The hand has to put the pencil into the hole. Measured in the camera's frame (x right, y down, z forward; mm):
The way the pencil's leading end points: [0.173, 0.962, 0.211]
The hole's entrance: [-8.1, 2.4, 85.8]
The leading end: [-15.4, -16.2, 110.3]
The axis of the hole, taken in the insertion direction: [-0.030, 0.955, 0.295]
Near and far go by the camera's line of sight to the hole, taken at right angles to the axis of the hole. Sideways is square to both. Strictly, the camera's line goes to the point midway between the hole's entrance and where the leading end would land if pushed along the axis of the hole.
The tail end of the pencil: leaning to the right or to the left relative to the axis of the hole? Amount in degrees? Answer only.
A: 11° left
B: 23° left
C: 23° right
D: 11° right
A
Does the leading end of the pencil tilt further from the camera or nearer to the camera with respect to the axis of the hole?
Nearer
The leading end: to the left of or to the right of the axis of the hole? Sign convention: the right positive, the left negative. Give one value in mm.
-4.2
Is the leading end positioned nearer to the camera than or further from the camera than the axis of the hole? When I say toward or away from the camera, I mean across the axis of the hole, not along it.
Further
